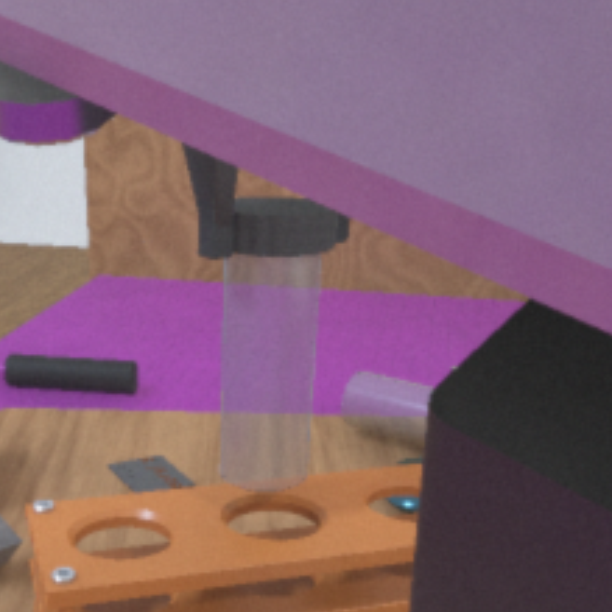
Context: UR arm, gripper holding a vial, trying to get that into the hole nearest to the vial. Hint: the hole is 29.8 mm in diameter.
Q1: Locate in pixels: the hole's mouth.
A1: (274, 515)
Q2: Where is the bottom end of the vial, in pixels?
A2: (263, 475)
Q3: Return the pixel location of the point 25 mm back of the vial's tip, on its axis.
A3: (266, 399)
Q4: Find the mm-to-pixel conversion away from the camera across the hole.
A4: 1.4
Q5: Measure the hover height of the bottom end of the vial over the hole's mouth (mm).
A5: 11.1
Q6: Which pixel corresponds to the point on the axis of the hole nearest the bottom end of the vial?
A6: (275, 483)
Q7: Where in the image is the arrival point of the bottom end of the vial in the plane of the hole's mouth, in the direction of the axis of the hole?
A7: (261, 507)
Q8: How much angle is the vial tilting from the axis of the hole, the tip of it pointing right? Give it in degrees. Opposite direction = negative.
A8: 0
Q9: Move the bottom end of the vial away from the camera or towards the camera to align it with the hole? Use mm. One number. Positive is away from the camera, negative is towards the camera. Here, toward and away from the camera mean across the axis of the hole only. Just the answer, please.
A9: -5.5
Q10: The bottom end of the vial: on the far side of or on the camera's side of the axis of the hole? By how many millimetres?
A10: 5.5 mm to the far side
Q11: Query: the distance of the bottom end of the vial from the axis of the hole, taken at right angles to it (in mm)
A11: 6.7
